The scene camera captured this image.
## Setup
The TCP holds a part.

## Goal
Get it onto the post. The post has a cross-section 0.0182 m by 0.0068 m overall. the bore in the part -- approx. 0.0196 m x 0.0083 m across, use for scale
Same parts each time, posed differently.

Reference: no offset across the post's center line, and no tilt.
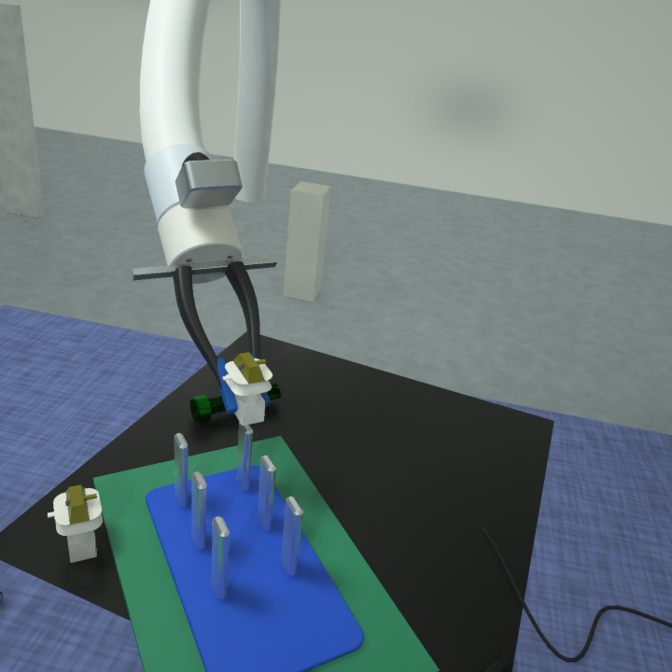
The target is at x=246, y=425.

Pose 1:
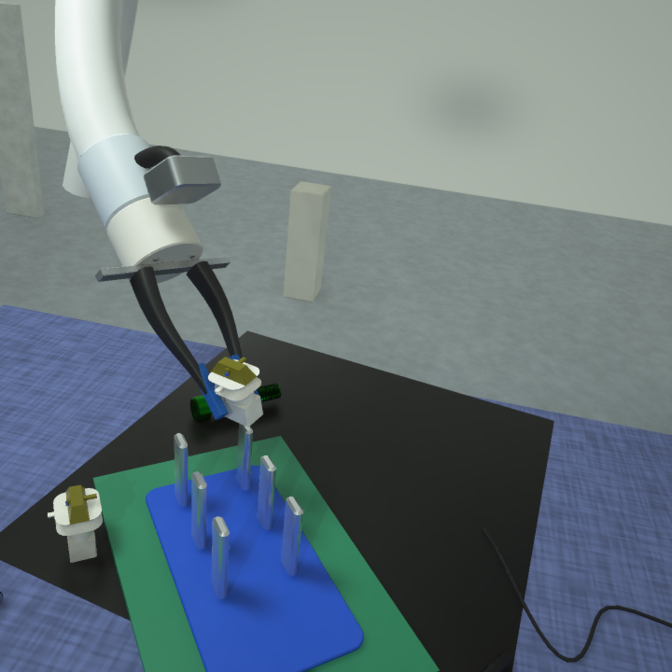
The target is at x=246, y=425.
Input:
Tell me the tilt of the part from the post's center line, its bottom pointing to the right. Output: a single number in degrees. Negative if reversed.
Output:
10
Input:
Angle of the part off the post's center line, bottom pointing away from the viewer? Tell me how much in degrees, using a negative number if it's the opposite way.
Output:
4
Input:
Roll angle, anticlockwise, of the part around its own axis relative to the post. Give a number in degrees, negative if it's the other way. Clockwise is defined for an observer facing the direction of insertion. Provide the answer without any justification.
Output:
28

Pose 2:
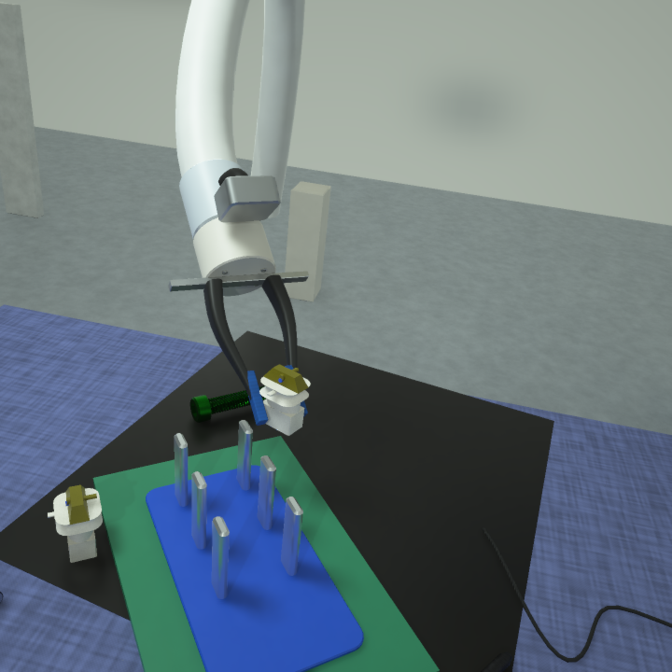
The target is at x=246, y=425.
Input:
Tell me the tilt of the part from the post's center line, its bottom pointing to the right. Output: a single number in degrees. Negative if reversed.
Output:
-1
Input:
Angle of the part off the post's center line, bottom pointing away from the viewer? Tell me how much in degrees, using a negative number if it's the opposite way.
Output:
-1
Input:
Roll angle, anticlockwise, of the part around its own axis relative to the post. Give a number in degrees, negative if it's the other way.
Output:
28
